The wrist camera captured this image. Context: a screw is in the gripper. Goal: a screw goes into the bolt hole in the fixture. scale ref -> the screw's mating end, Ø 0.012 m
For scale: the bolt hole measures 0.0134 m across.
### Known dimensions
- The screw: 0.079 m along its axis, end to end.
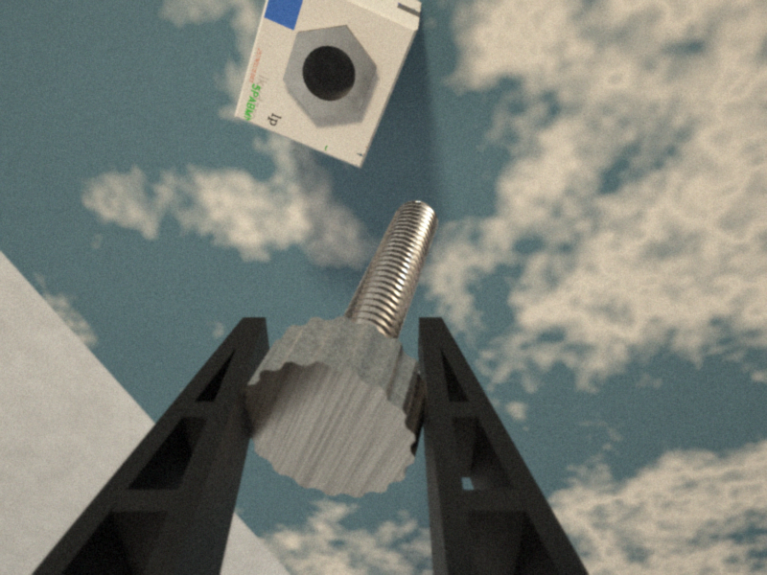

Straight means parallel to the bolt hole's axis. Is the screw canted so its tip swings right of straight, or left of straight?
Right
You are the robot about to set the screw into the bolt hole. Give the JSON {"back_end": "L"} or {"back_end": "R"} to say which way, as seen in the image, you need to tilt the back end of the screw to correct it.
{"back_end": "R"}
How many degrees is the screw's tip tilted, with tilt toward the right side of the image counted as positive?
9°
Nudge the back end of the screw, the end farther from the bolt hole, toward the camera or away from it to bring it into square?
Toward the camera
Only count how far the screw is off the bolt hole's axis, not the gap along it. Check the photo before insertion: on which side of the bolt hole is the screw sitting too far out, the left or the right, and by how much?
The right, 31.2 mm
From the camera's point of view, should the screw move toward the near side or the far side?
Toward the near side.
